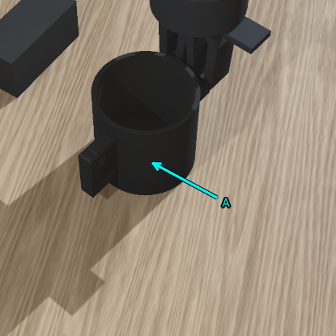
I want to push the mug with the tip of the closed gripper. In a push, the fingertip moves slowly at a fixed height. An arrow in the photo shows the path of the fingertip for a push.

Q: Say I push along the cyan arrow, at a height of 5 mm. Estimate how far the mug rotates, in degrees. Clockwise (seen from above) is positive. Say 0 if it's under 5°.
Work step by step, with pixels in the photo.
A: The push goes from (216, 197) to (153, 163).
In the photo, it goes mostly left.
The center of mass is at (140, 133). Projected to the push's height, it's at (140, 153).
The push's line passes through the center of mass.
Pushing left, through the center of mass, slides it with almost no turn.
Answer: 0
